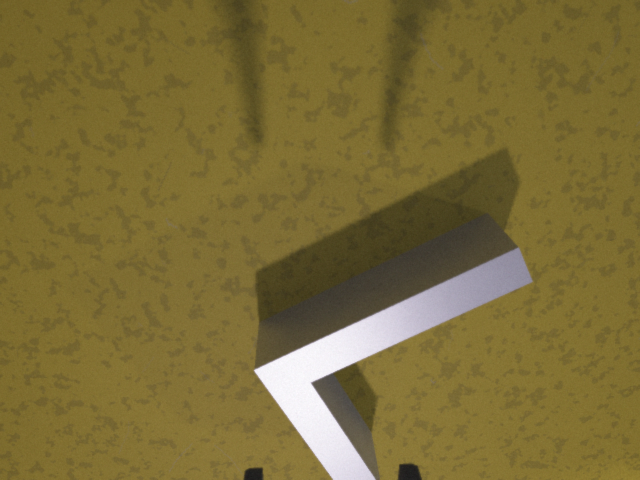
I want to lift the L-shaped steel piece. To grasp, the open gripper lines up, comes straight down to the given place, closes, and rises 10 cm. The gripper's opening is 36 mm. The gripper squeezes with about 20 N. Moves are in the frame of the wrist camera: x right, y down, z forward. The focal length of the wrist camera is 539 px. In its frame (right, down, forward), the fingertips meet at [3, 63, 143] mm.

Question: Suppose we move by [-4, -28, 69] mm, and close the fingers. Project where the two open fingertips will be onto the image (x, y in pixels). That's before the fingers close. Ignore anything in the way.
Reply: [271, 328] and [362, 327]

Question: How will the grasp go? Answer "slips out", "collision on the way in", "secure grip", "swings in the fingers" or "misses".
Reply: collision on the way in

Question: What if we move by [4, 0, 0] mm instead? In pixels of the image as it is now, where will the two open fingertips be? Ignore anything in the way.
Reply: [277, 477] and [412, 473]

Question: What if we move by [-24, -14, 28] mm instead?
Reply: [198, 392] and [312, 390]

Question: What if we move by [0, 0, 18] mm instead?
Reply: [269, 450] and [389, 447]

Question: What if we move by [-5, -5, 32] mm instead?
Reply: [258, 417] and [368, 415]
